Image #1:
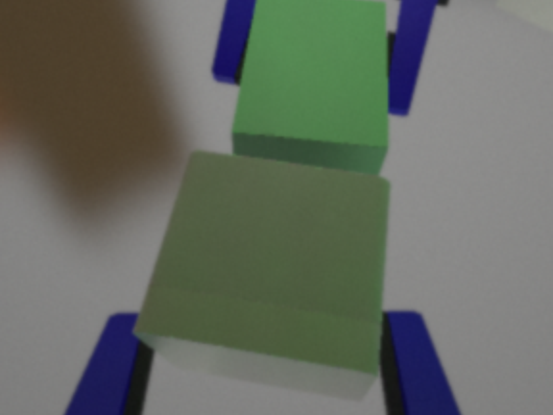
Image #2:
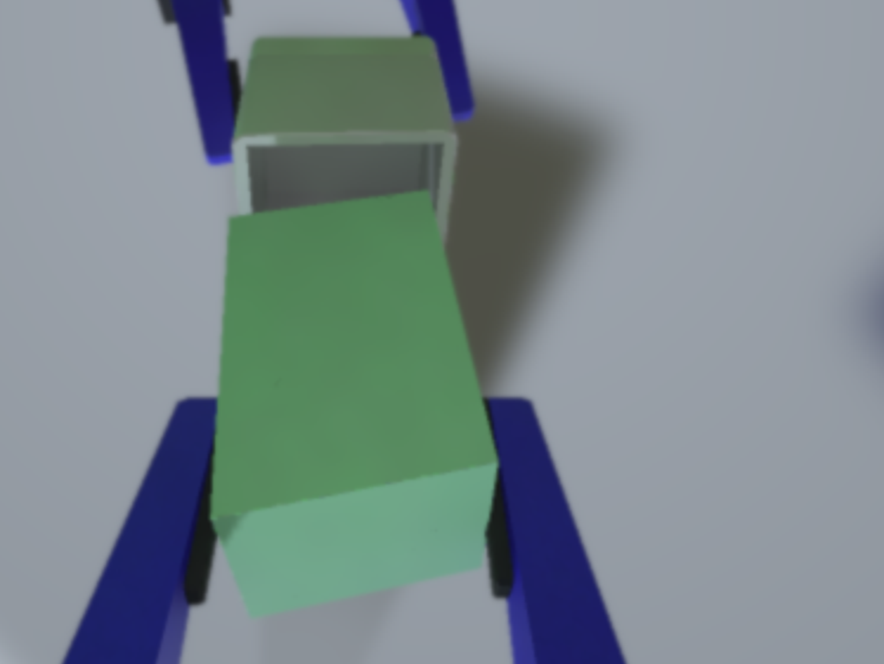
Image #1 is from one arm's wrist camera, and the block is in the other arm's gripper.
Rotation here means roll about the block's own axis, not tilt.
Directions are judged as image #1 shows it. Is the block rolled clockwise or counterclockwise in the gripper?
Clockwise

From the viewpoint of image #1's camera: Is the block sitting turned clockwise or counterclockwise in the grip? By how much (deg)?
Clockwise, 4 deg
